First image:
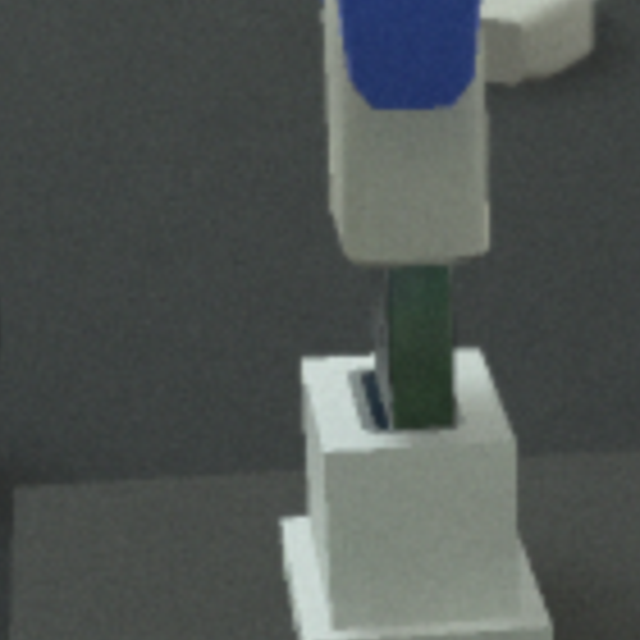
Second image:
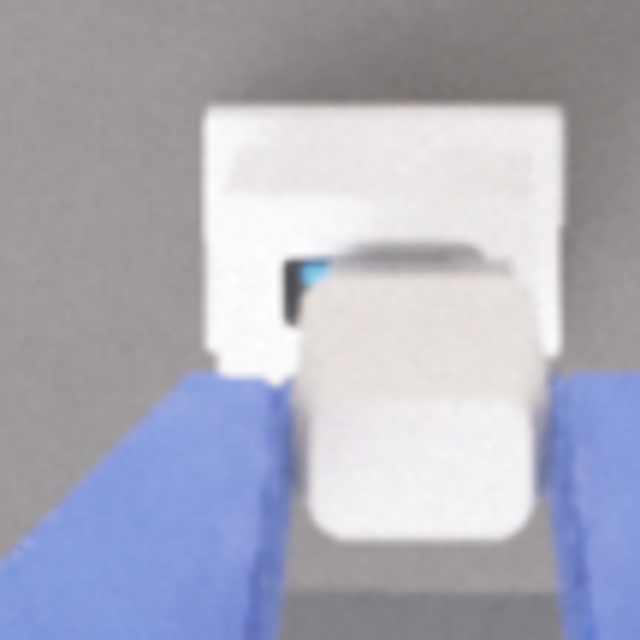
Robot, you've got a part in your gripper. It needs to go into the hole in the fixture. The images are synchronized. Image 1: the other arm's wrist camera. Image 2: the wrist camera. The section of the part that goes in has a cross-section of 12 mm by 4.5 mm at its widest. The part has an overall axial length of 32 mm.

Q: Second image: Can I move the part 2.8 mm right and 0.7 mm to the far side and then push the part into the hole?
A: No. That move goes the wrong way. Shift the part 2.8 mm left and 0.7 mm to the far side. Then push it straight in.
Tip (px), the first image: [415, 402]
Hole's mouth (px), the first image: [404, 398]
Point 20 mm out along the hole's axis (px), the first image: [394, 118]
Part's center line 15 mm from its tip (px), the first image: [407, 192]
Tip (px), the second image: [420, 289]
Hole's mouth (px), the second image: [376, 292]
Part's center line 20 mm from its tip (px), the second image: [420, 392]
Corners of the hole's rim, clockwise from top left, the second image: [278, 253], [474, 254], [474, 331], [279, 330]
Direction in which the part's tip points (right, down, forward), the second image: [0.00, -0.30, 0.95]
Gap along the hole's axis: 0.6 mm
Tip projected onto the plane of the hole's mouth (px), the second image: [420, 286]
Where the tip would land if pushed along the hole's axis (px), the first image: [415, 411]
